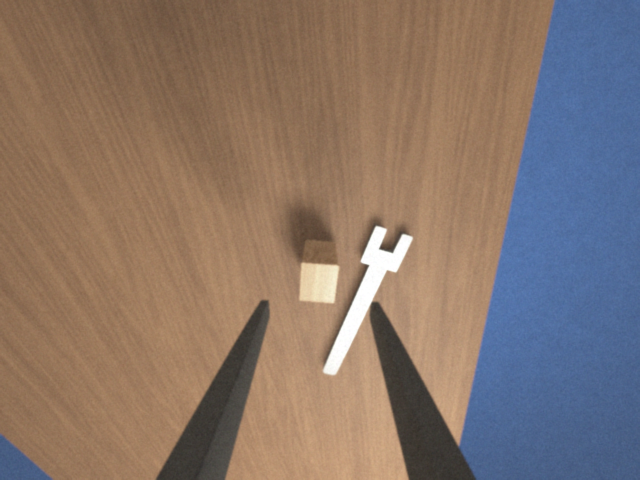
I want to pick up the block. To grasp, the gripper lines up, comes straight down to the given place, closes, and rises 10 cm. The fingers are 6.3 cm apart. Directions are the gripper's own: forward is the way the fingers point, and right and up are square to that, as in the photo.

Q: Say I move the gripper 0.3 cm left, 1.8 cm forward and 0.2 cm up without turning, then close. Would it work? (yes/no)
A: no
